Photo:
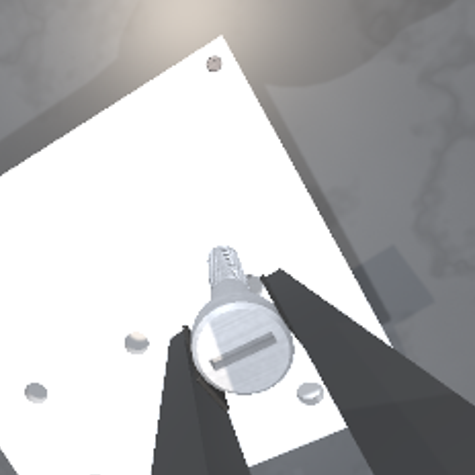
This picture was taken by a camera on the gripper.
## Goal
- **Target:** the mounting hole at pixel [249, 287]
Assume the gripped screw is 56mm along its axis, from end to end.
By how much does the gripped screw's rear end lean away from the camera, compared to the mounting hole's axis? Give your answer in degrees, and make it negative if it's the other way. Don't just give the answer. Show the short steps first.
If it were straight, the gripped screw would be seen about 17° from end-on
It's seen about 15° from end-on
Its rear end leans 17 - 15 = 2° closer to the camera, so its tip points farther from the camera
Answer: -2
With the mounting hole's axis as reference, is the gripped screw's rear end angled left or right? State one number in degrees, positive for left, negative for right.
0
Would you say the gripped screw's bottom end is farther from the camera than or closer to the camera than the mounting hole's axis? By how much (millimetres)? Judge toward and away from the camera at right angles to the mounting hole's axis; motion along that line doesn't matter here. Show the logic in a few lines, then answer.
Tip at [223, 259], mounting hole at [249, 287]
Gap along the axis ≈ 29.7 mm
Pushed straight in, it lands at [215, 231]
Its miss has a component of 63.0 px closer to the camera
Scale that way ≈ 3.17 px/mm
Offset = 63.0 / 3.17 = 19.9 mm
Answer: 19.9 mm closer
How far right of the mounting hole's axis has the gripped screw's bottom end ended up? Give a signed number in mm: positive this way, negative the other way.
-4.5
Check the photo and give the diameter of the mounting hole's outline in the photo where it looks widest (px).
28
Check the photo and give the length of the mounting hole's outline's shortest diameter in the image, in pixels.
26
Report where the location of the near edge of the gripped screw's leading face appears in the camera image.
[218, 245]
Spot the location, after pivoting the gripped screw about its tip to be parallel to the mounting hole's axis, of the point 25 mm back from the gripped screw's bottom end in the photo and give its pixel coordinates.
[231, 294]
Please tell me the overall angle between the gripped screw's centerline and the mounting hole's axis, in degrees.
2
